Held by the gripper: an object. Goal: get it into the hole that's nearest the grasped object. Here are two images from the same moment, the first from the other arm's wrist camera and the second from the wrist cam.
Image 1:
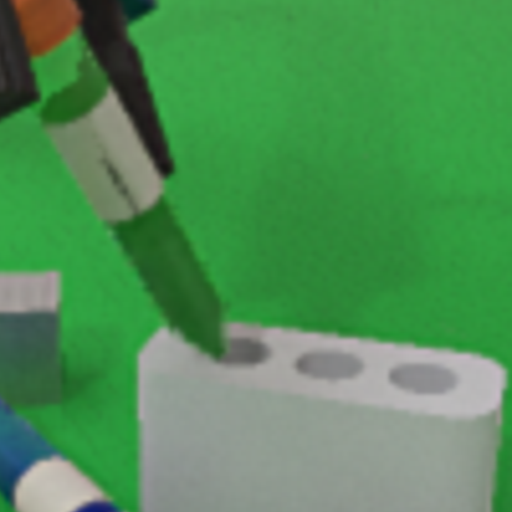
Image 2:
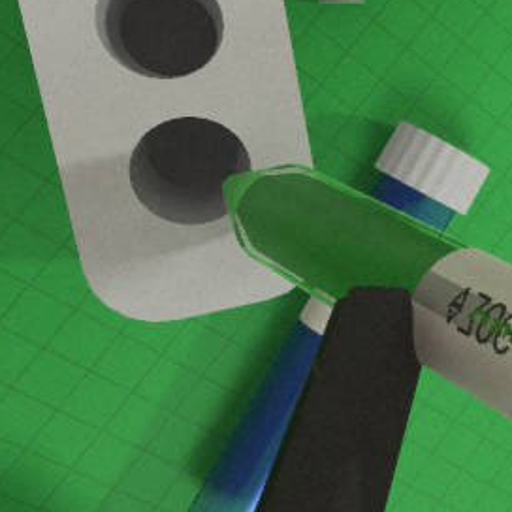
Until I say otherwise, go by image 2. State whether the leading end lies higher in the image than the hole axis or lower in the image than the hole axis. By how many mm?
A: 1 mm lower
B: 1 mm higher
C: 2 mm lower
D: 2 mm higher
C

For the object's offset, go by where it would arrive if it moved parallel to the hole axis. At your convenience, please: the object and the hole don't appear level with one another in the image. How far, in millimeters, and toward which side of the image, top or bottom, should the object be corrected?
Toward the top, 2 mm

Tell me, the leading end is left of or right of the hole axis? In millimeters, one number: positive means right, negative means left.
5

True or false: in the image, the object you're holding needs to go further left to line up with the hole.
True

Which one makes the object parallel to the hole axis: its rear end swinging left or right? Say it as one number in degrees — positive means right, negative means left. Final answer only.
-26

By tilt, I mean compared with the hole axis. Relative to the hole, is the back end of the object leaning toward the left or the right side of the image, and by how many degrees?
Toward the right side, 26 degrees

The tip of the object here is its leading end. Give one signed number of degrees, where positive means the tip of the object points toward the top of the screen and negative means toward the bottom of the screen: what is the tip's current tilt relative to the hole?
13

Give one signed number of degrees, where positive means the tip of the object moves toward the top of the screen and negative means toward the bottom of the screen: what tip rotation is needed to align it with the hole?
-13
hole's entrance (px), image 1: [238, 352]
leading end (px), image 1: [219, 354]
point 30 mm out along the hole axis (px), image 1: [240, 222]
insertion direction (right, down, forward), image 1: [-0.02, 0.92, 0.39]
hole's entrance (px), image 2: [192, 171]
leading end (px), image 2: [234, 186]
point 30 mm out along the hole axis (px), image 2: [191, 201]
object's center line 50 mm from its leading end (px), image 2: [478, 320]
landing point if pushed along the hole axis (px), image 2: [233, 185]
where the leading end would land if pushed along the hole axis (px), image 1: [219, 359]
